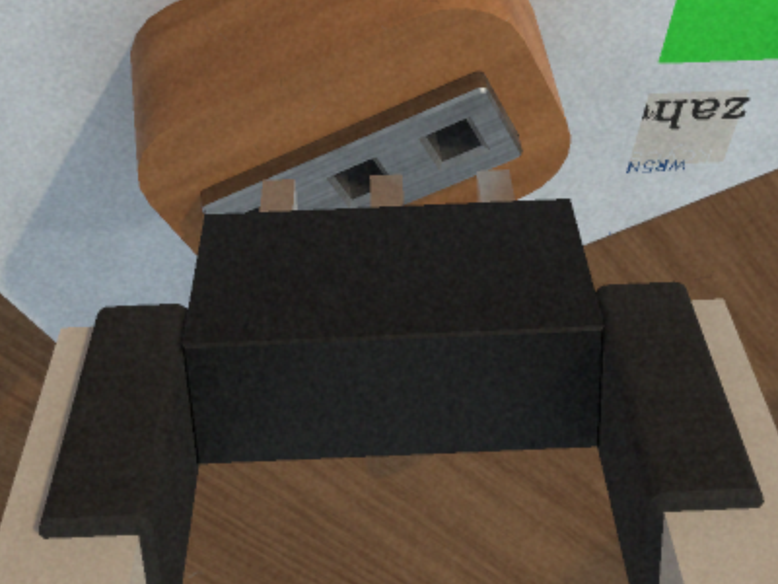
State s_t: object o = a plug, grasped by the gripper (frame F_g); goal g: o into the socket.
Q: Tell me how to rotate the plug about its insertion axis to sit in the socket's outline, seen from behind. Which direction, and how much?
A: Counterclockwise, 24 degrees
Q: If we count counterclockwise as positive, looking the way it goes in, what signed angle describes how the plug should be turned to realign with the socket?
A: 24°
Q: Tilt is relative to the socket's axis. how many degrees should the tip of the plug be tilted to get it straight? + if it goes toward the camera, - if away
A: +22°
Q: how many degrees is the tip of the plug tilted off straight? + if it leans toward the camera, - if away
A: -22°
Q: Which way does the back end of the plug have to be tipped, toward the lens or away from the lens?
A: Away from the lens
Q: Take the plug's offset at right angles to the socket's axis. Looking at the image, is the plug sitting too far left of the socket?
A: No
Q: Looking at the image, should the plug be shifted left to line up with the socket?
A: Yes
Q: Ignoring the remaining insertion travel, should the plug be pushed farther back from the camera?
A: Yes.
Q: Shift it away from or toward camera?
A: Away
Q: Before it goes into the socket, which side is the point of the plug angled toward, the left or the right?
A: It's angled toward the right.
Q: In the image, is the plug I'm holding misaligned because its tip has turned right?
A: Yes
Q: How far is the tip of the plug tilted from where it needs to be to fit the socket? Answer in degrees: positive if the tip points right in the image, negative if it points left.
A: +4°
